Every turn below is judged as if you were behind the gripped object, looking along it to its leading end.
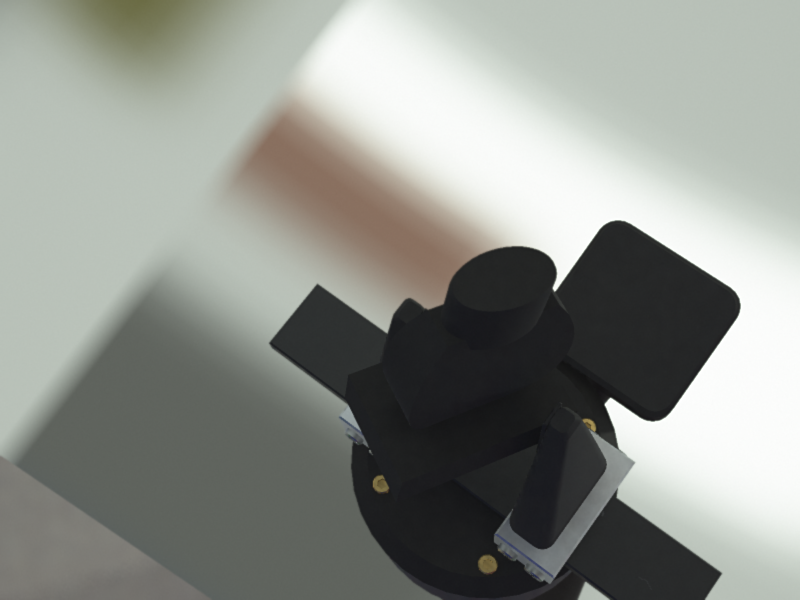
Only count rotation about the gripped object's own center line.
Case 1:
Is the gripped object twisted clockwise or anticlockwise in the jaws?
Anticlockwise
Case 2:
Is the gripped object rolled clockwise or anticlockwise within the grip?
Anticlockwise
